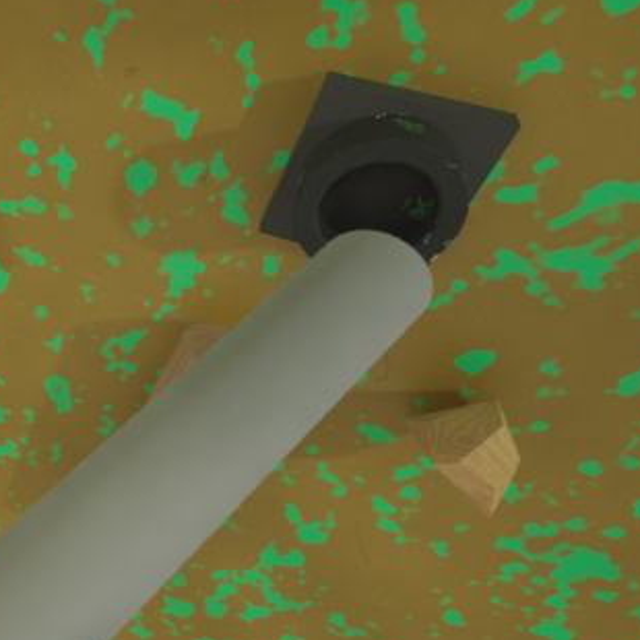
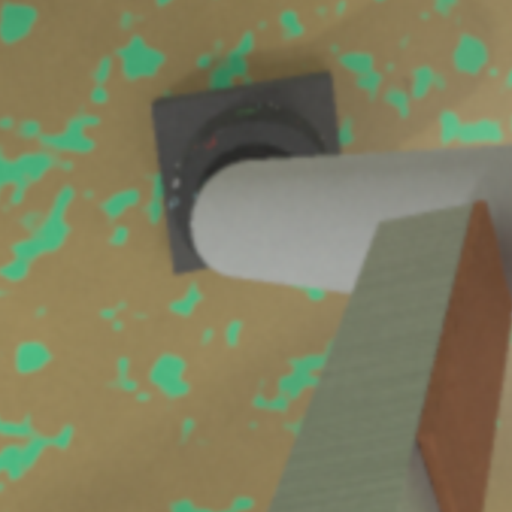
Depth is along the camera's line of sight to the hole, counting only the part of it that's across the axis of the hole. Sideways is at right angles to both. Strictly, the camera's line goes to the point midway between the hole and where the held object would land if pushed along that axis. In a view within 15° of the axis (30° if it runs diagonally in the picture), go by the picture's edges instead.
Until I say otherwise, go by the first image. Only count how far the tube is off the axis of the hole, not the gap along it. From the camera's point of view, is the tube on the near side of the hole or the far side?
The far side.

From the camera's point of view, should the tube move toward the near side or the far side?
Toward the near side.

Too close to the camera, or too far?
Too far.

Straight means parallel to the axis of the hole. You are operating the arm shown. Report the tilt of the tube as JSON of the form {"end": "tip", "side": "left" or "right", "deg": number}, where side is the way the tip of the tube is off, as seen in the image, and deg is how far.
{"end": "tip", "side": "right", "deg": 26}

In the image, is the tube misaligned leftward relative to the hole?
Yes

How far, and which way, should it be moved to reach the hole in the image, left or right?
0.9 mm right
